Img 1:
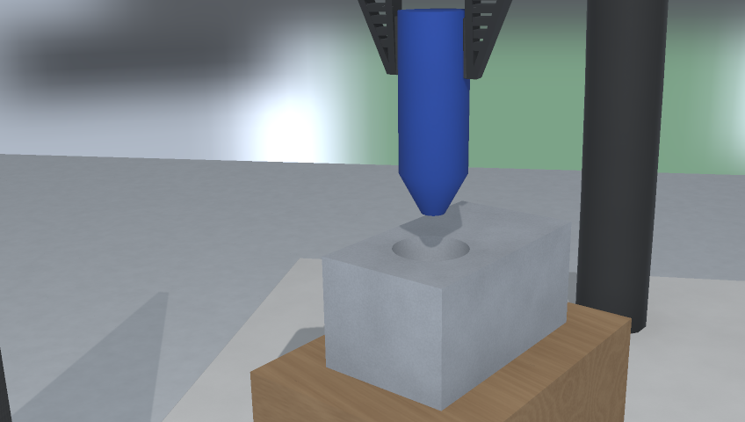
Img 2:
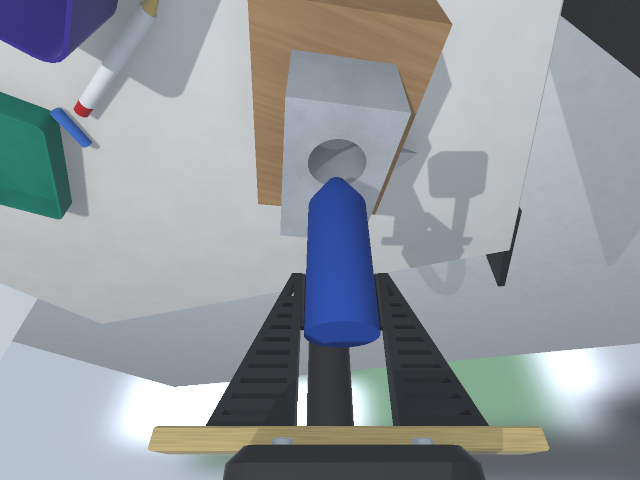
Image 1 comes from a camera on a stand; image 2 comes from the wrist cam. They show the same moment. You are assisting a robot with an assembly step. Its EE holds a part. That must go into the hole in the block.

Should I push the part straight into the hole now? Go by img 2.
Yes. It's lined up and straight, so push it straight in.
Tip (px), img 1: [433, 212]
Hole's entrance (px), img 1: [430, 248]
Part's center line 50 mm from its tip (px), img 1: [433, 91]
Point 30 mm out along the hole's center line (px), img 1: [430, 178]
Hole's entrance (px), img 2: [337, 164]
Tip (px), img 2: [336, 184]
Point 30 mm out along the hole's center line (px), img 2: [338, 203]
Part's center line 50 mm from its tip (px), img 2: [339, 264]
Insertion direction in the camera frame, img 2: [0.00, -0.81, 0.59]
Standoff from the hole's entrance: 15.5 mm
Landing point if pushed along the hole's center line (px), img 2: [335, 164]
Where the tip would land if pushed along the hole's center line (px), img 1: [433, 248]
